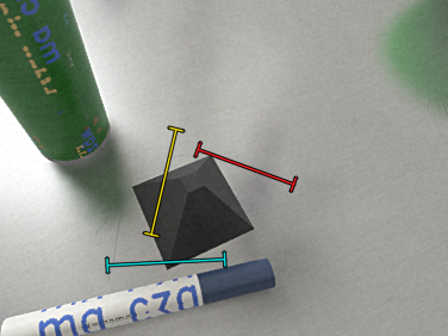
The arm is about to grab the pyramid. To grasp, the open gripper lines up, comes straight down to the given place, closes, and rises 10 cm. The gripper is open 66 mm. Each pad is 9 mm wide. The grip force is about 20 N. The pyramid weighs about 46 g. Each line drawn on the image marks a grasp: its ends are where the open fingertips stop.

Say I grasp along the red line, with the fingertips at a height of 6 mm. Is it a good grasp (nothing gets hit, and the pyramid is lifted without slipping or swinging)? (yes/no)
no
